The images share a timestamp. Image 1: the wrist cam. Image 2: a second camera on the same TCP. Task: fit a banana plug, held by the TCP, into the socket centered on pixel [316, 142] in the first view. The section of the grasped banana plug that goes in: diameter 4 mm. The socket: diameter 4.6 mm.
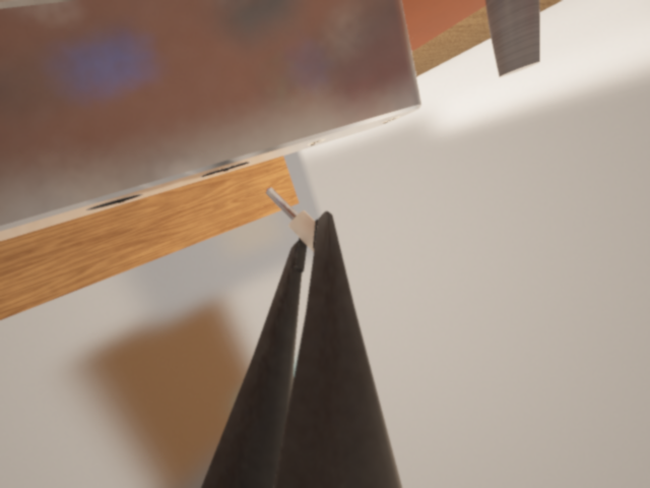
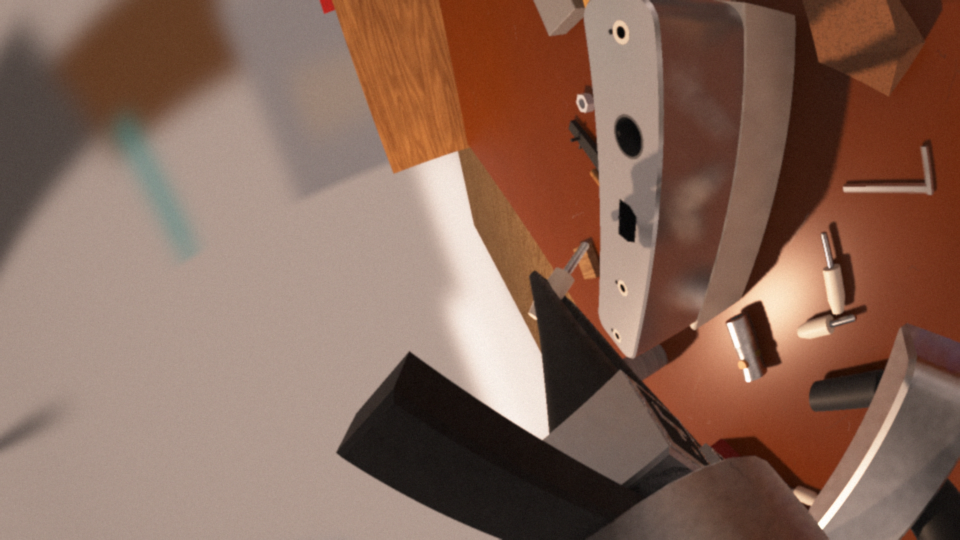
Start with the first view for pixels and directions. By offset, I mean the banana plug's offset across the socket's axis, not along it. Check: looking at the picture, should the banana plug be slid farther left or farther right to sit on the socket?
Farther right
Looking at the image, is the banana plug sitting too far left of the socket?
Yes
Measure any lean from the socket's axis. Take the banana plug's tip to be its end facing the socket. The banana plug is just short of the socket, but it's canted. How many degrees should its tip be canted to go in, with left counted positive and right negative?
-26°
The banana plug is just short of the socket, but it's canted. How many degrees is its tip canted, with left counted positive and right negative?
+26°
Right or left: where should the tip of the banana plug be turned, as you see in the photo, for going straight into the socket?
right
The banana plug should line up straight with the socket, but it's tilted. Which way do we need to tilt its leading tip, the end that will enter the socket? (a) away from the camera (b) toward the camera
b
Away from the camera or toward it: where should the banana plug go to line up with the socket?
Toward it
